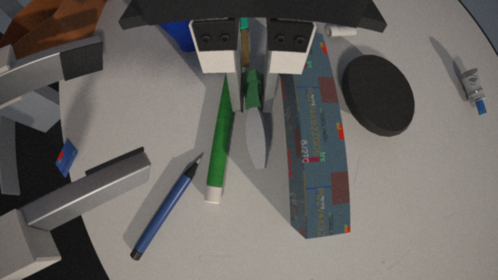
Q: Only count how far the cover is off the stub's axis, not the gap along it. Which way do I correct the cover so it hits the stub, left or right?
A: left
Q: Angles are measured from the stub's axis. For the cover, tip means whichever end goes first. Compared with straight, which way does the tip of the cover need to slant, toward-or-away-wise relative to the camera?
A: Away from the camera
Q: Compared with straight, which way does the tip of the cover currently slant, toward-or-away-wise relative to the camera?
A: Toward the camera
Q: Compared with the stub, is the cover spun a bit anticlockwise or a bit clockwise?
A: anticlockwise
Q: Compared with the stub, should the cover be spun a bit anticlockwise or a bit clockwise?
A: clockwise
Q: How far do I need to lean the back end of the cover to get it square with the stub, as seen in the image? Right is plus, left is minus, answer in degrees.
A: -4°
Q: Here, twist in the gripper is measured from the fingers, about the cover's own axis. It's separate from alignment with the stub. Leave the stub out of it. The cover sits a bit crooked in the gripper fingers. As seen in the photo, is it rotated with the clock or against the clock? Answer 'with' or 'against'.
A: against
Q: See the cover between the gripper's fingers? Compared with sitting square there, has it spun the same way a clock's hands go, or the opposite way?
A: It has spun the opposite way to a clock's hands, by 24°.
